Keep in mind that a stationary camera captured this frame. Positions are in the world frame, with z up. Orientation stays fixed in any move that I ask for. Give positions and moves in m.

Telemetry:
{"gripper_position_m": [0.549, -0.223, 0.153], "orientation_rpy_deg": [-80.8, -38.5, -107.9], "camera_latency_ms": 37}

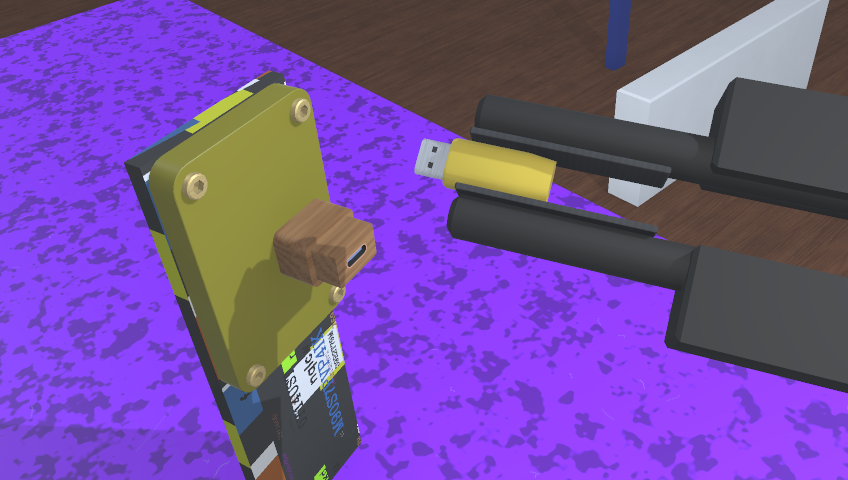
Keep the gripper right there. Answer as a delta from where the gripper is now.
[0.000, 0.000, 0.000]
